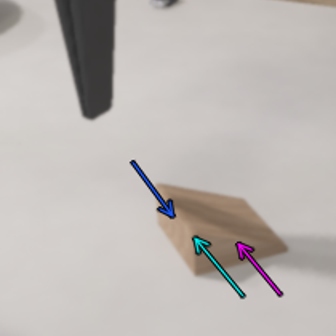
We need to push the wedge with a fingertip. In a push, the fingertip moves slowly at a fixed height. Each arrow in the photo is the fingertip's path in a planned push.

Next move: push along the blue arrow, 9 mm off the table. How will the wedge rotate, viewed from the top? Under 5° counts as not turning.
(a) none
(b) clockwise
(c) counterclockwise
c
